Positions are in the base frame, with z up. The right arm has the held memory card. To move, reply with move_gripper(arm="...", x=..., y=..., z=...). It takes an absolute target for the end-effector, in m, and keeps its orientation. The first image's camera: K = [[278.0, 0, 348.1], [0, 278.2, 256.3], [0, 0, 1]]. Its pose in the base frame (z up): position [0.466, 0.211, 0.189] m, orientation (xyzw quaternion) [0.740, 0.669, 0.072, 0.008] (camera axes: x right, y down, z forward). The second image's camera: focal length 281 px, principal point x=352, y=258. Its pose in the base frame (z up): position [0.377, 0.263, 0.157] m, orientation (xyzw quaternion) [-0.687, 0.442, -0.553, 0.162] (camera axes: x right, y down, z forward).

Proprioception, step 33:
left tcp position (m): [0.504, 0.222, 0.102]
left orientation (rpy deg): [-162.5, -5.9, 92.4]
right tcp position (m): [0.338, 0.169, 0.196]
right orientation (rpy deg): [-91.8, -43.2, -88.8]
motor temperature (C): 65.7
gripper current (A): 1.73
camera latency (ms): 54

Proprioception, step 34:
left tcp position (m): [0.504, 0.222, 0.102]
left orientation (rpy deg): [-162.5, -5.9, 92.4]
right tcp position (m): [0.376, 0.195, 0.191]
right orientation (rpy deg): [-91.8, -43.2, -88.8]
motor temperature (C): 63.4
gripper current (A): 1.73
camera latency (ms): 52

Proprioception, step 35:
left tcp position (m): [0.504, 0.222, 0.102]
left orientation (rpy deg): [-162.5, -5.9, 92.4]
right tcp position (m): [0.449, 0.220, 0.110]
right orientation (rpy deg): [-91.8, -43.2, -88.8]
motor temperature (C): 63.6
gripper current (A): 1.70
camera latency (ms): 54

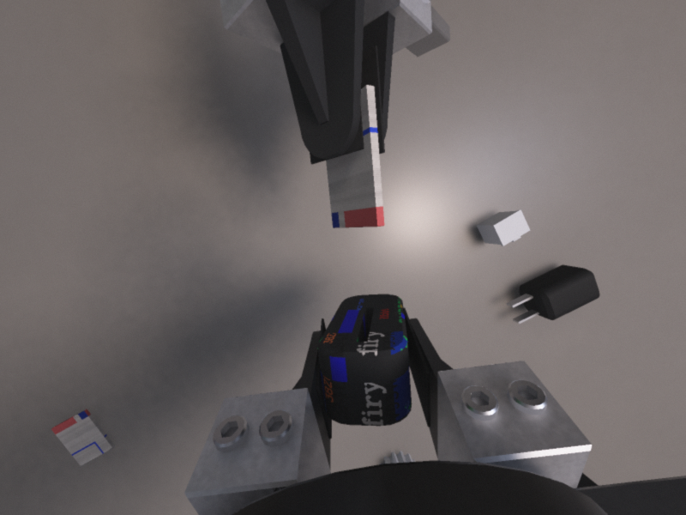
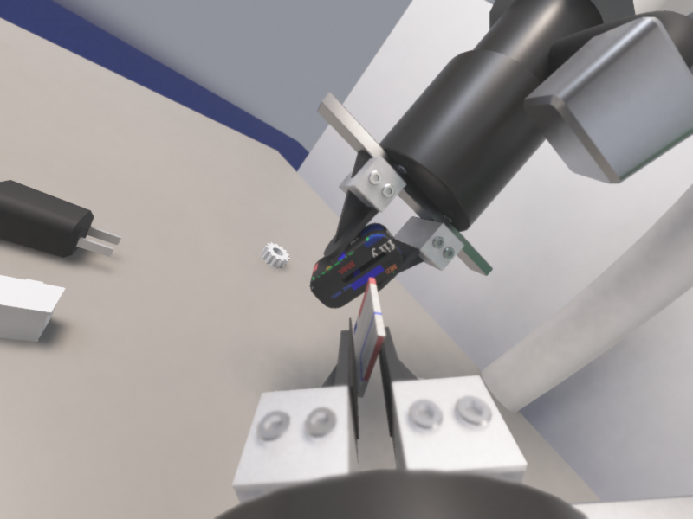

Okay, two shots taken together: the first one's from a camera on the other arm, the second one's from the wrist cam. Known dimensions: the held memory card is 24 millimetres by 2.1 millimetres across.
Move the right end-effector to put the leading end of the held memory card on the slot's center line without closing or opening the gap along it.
move_gripper(arm="right", x=0.449, y=0.220, z=0.113)
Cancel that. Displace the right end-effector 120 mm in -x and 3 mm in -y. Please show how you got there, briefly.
Now at [0.449, 0.220, 0.110]
Move by [-0.120, -0.003, 0.000]
x: 0.449 - 0.120 = 0.329
y: 0.220 - 0.003 = 0.217
z: 0.110 + 0.000 = 0.110
So: move_gripper(arm="right", x=0.329, y=0.217, z=0.110)
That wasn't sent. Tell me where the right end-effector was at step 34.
[0.376, 0.195, 0.191]
